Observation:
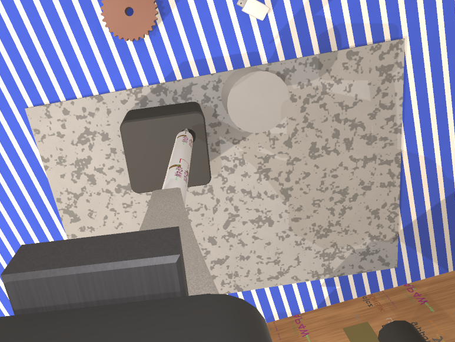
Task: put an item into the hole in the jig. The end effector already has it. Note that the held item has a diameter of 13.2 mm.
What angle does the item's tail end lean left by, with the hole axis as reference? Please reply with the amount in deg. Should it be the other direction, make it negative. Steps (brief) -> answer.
Leading end at [186, 129]
50 mm back along its center line: [182, 150]
If it were straight, that would be at [189, 149]
The difference has a component of 7.6 px left
At about 1.41 px/mm, that's 7.6 / 1.41 = 5.4 mm
Its tail end leans asin(5.4 / 50) = 6° that way, so its leading end points right
Answer: 6

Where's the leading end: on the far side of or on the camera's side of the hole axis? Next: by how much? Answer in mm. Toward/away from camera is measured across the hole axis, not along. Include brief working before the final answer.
Leading end at [186, 129], hole at [187, 137]
Gap along the axis ≈ 16.0 mm
Pushed straight in, it lands at [185, 124]
Its miss has a component of 12.9 px towards the camera
Scale that way ≈ 1.07 px/mm
Offset = 12.9 / 1.07 = 12.1 mm
Answer: 12.1 mm to the camera's side
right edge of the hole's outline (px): [195, 135]
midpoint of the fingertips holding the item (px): [169, 208]
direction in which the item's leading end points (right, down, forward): [0.10, -0.33, 0.94]
